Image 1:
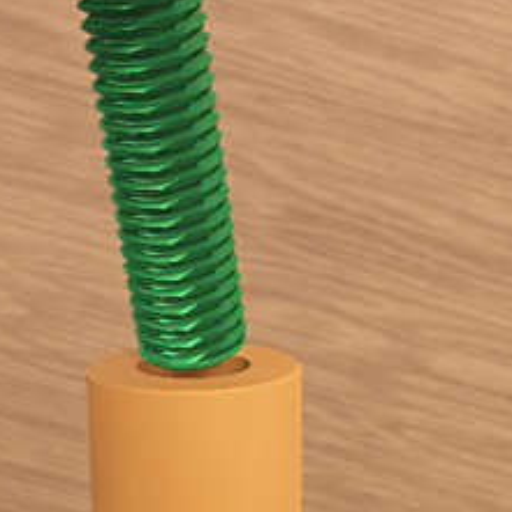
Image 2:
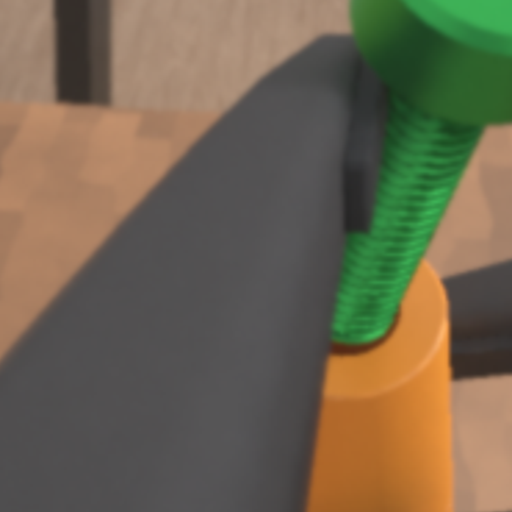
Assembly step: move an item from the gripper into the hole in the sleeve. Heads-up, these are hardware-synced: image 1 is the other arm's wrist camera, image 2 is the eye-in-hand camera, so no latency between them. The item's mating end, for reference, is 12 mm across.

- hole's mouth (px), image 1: [193, 364]
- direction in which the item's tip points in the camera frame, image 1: [0.15, 0.83, 0.53]
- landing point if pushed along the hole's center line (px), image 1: [193, 364]
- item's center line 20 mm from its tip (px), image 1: [166, 168]
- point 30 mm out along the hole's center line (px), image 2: [331, 134]
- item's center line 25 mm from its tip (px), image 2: [400, 176]
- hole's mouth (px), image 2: [347, 311]
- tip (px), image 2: [346, 299]
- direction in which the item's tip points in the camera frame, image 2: [-0.25, 0.67, 0.70]
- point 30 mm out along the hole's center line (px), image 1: [188, 75]
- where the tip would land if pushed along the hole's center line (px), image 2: [347, 311]
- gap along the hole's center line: 2.2 mm

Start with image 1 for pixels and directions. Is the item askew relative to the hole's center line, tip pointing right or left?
right

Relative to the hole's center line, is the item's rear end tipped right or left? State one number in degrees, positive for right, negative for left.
-7

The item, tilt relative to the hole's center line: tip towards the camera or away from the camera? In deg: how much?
16 deg away
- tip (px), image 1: [193, 344]

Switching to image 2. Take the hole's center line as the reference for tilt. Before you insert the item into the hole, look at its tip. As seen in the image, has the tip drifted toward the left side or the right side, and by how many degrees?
The left side, 16 degrees
